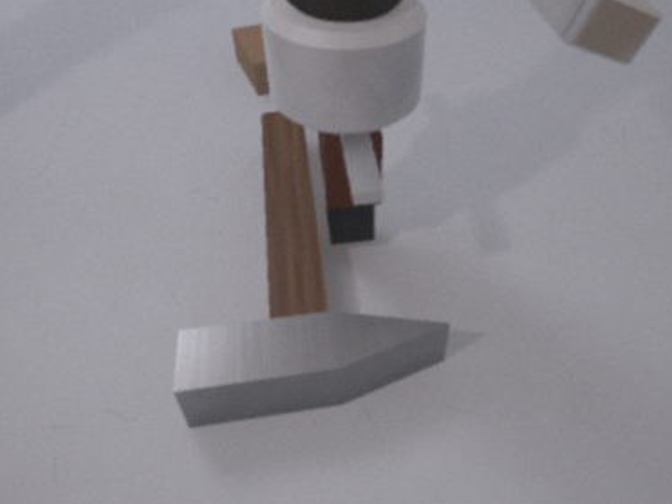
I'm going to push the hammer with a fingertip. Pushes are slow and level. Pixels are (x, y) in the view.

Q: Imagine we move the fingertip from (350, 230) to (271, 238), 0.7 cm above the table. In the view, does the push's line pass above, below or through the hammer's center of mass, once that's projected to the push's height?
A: Above it

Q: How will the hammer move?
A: It slides, and turns counterclockwise by about 25° (seen from above).
